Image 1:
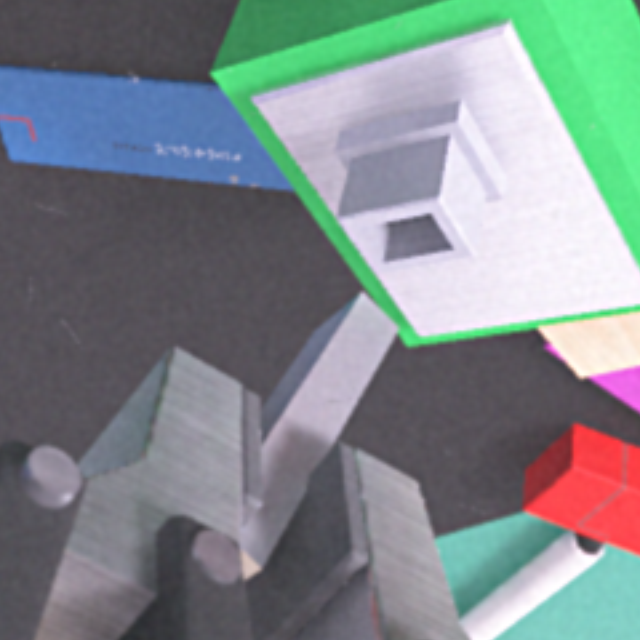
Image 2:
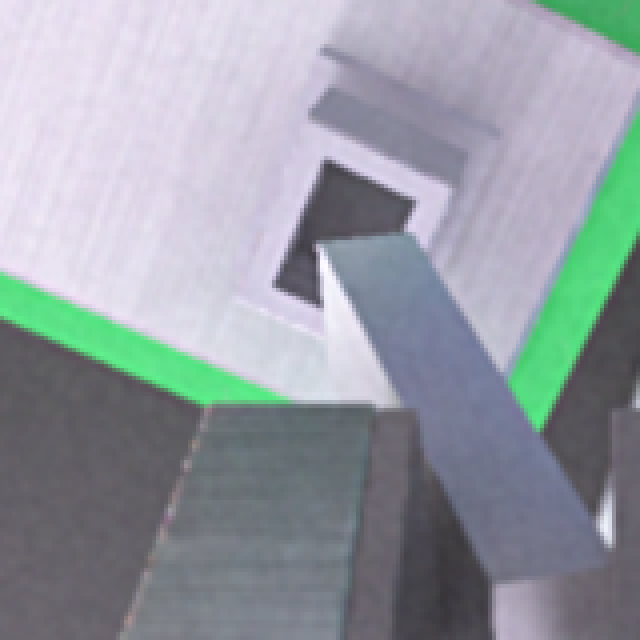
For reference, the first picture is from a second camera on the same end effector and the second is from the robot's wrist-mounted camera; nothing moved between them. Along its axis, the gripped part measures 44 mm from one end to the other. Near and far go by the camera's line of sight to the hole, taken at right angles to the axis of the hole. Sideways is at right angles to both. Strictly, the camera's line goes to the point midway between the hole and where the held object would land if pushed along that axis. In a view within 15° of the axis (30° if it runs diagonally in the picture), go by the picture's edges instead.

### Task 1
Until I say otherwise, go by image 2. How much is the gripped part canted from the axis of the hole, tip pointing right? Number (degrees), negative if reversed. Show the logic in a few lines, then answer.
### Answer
Tip at (370, 306)
30 mm back along its center line: (484, 519)
If it were straight, that would be at (305, 462)
The difference has a component of 188.3 px right
At about 17.73 px/mm, that's 188.3 / 17.73 = 10.6 mm
Its back end leans asin(10.6 / 30) = 21° that way, so its tip points left
Answer: -21
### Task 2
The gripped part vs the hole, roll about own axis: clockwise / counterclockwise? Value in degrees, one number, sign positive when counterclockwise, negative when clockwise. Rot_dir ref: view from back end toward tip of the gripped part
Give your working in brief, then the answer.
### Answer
Across its tip, its midline runs from (324, 311) to (416, 300)
Matched to the hole, that would run from (327, 292) to (412, 319)
So it's rolled about 26° counterclockwise
Answer: 26
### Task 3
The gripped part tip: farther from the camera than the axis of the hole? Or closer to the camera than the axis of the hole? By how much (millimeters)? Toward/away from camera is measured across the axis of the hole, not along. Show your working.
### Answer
Image 2: tip at (370, 306), hole at (343, 244)
Image 1: tip at (356, 329), hole at (406, 238)
Let g be the gap along the axis, d the offset away from image 2's camera, and s the offset to the right in image 2
s ≈ 3.8 mm
In image 2 it looks 2.9 mm out along the axis: 0.29 g + 0.96 d - 0.04 s = 2.9
In image 1 it looks 13.1 mm out along the axis: 0.76 g - 0.34 d - 0.56 s = 13.1
Solving: g = 18.9 mm, d = -2.5 mm
Answer: closer, 2.5 mm
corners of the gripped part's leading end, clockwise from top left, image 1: (314, 331), (363, 291), (399, 327), (349, 366)
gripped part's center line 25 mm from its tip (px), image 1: (282, 446)
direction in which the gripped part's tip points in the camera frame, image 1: [0.40, -0.37, 0.83]
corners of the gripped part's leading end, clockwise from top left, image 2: (318, 242), (412, 232), (419, 365), (329, 377)
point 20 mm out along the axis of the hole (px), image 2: (305, 317)
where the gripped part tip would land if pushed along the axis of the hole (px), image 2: (398, 238)
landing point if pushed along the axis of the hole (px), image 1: (379, 224)
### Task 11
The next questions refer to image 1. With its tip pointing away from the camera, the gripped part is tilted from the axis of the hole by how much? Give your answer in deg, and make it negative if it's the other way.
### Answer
17
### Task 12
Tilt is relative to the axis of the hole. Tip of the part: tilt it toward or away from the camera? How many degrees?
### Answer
Toward, 17°
